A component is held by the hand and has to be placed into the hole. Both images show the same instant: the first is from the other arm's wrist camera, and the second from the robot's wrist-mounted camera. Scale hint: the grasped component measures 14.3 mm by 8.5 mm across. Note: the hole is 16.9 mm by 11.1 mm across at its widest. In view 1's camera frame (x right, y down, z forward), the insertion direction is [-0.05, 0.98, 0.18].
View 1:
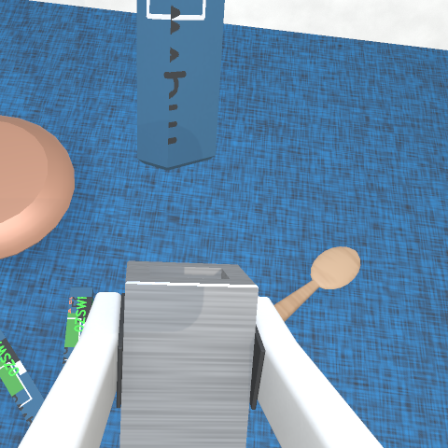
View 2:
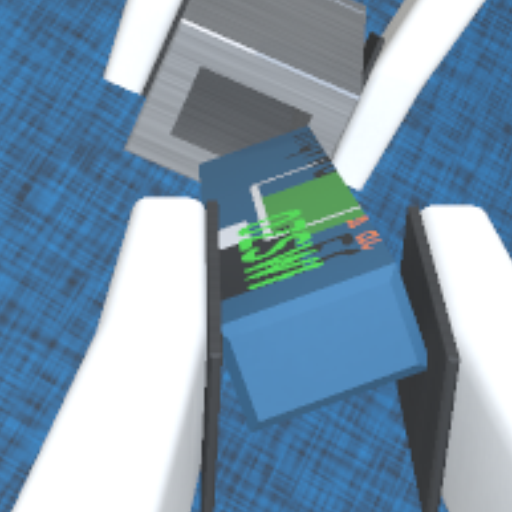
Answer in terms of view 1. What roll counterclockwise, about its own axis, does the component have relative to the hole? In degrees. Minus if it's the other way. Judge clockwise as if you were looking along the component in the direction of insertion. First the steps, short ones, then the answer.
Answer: Across its tip, its midline runs from (165, 158) to (189, 164)
Matched to the hole, that would run from (176, 157) to (178, 166)
So it's rolled about 43° counterclockwise
=> 43

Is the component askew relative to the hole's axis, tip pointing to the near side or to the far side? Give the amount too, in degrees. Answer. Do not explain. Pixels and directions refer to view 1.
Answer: 14 degrees to the far side

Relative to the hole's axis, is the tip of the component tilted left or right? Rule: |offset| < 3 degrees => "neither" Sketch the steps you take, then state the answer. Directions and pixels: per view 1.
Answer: Tip at (177, 161)
20 mm back along its center line: (180, 57)
If it were straight, that would be at (182, 59)
The difference has a component of 1.7 px left
At about 5.17 px/mm, that's 1.7 / 5.17 = 0.3 mm
Its tail end leans asin(0.3 / 20) = 1° that way, so its tip points right
=> neither

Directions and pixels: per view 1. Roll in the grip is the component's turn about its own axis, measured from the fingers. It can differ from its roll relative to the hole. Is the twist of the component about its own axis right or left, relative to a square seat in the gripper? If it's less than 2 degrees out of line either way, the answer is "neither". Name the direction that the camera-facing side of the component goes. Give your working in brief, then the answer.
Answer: Across its tip, its midline runs from (165, 158) to (189, 164)
Square in the fingers, that would run from (170, 157) to (184, 165)
So it's rolled about 22° right
=> right

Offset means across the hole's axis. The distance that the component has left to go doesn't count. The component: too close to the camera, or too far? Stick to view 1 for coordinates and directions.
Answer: Too close

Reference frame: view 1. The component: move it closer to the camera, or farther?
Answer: Farther
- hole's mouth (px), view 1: (187, 272)
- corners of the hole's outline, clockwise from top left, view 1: (148, 265), (221, 268), (230, 279), (150, 276)
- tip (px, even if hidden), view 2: (264, 175)
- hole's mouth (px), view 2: (241, 124)
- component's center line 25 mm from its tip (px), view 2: (277, 214)
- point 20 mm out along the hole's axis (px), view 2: (226, 178)
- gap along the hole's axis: 23.9 mm
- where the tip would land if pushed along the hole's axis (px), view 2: (278, 111)
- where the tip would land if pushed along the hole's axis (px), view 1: (171, 275)

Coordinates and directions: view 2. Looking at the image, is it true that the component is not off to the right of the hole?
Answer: No
